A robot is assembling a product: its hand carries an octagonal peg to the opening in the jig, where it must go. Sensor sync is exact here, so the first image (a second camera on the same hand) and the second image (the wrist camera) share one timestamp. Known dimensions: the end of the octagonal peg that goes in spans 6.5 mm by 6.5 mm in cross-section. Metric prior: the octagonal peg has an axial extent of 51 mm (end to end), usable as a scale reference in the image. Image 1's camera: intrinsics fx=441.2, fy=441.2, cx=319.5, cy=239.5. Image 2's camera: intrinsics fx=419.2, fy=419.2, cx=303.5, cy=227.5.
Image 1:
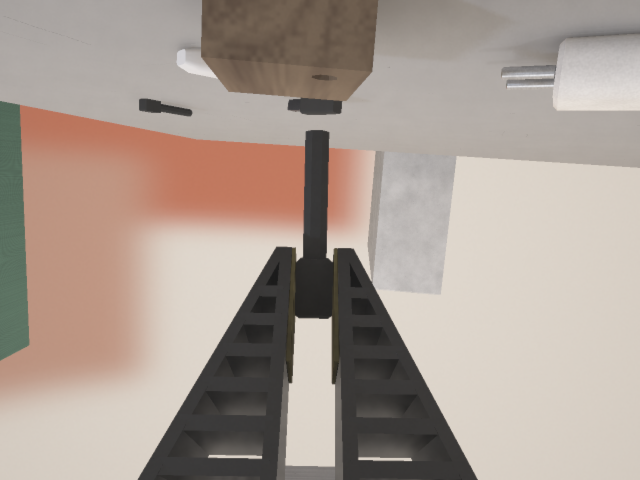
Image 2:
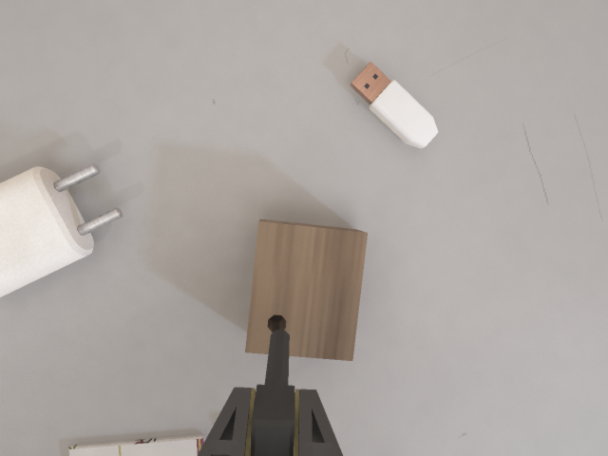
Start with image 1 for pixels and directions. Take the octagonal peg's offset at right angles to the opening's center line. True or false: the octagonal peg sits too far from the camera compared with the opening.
False

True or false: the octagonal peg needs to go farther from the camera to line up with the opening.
True

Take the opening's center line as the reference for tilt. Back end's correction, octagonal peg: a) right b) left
b

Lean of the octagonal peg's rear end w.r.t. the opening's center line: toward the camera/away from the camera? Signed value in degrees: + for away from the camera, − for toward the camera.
-9

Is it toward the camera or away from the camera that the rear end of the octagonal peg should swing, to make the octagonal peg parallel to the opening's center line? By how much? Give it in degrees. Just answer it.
away, 9°

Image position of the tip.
(317, 132)

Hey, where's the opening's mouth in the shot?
(324, 77)

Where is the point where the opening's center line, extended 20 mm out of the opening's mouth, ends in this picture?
(319, 152)

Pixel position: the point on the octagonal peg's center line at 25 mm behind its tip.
(315, 223)

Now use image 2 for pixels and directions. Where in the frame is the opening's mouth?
(276, 324)

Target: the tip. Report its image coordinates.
(280, 338)

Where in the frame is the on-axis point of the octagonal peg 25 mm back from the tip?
(277, 379)

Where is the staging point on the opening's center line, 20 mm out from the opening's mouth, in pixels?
(277, 341)

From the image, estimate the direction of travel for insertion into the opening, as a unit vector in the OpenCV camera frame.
[-0.07, -0.06, 1.00]

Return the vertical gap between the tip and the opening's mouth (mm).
14.8 mm

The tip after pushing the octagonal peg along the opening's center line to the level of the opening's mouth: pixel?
(279, 326)

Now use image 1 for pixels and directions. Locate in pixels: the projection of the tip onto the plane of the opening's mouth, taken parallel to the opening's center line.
(321, 76)
